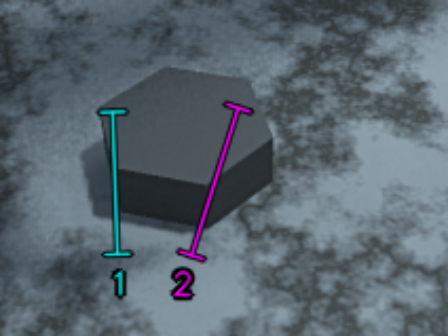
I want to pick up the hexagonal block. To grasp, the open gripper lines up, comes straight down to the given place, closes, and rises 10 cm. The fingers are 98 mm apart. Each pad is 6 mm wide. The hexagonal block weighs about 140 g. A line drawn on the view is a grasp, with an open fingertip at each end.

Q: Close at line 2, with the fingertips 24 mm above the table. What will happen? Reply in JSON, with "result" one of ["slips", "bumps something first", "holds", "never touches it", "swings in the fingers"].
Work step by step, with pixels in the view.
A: Open fingertips: [191, 255] and [238, 108]
Way in: a finger hits the hexagonal block at [243, 96].
Answer: {"result": "bumps something first"}
